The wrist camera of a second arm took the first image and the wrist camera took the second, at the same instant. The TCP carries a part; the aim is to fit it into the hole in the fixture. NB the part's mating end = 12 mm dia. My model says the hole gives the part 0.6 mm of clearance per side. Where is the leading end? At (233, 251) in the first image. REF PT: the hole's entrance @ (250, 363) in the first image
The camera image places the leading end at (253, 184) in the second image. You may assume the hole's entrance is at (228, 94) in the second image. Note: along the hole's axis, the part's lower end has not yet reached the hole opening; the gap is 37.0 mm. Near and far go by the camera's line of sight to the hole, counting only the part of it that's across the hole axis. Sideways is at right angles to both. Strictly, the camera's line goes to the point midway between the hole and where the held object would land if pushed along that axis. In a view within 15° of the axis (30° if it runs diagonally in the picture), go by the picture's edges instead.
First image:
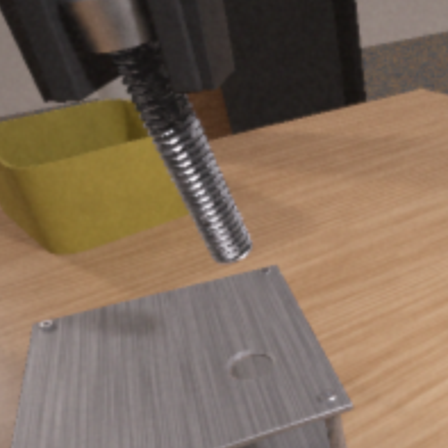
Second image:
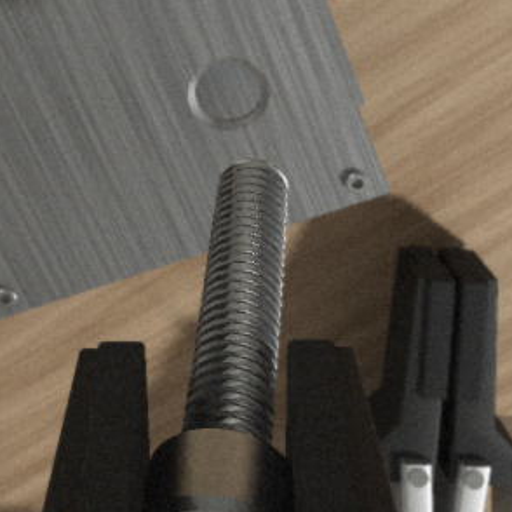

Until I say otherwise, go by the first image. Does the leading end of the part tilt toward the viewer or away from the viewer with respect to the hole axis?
Away
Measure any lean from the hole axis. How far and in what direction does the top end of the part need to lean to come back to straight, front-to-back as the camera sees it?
7° away from the camera
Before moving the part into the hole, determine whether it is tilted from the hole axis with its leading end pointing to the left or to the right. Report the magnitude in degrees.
Right, 9°
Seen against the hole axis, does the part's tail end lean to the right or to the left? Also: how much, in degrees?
Left, 9°
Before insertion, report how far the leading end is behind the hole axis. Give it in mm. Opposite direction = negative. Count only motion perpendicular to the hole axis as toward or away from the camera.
1.1
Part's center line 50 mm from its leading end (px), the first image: (142, 61)
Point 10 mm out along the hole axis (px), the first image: (242, 337)
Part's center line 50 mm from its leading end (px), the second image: (226, 441)
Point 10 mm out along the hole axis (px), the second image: (229, 119)
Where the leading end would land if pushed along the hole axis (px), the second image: (246, 84)
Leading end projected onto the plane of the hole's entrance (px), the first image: (262, 358)
